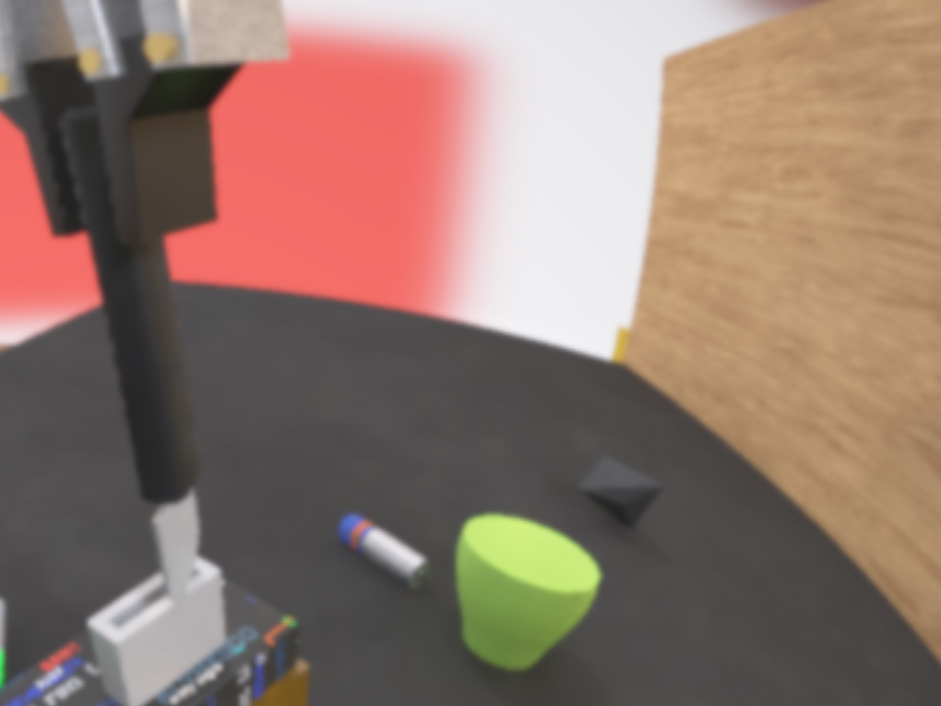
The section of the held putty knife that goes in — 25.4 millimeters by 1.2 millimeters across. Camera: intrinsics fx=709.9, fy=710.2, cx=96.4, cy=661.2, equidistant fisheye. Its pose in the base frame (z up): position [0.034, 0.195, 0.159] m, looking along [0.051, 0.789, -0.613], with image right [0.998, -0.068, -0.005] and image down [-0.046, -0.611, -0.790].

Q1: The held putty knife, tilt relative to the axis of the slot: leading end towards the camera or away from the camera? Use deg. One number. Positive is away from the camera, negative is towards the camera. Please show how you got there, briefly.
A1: If it were straight, the held putty knife would be seen about 50° from end-on
It's seen about 48° from end-on
Its back end leans 50 - 48 = 2° towards the camera, so its leading end points away from the camera
So: 2
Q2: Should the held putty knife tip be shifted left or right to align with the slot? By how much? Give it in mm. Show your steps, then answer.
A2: Leading end at (186, 585), slot at (155, 595)
Gap along the axis ≈ 0.4 mm
Pushed straight in, it lands at (186, 586)
Its miss has a component of 32.4 px right
Scale that way ≈ 3.9 px/mm
Offset = 32.4 / 3.9 = 8.3 mm
So: Left, 8.3 mm
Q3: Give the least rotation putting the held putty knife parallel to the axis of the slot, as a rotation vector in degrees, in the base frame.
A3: [-2, 1, 0]
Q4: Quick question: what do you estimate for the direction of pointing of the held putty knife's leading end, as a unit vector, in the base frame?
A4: [0.20, 0.15, -0.97]
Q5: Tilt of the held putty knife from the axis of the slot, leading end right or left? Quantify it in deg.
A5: Right, 1°
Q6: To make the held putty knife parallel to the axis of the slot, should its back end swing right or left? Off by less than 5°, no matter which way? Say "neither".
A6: neither
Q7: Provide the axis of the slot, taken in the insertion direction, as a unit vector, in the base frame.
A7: [0.18, 0.12, -0.98]
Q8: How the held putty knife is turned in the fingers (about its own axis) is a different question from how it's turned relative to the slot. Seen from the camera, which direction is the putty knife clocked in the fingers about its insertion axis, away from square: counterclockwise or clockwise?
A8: counterclockwise
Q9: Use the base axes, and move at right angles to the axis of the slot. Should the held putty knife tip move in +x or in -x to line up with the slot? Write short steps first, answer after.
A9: Move right ≈ -8.3 mm, along [0.98, -0.08, 0.17]
Move away from the camera ≈ -1.9 mm, along [0.06, 0.99, 0.13]
x: -8.3 × 0.98 + -1.9 × 0.06 = -8.2 mm
So: -x
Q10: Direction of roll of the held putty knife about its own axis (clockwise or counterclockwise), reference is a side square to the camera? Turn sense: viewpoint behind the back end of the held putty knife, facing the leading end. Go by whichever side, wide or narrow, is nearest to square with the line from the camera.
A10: Clockwise
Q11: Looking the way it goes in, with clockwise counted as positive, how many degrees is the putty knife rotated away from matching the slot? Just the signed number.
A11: -30
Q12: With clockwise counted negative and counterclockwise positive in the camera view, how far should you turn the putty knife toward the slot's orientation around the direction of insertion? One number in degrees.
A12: -30°
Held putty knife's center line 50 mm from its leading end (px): (159, 413)
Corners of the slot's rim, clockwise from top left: (106, 620), (189, 564), (201, 571), (118, 629)
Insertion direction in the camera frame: [0.18, 0.69, 0.70]
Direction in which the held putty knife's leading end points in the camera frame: [0.20, 0.66, 0.72]
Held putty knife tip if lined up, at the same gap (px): (155, 594)
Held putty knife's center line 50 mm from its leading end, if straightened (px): (163, 409)
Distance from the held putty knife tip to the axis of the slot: 8.5 mm
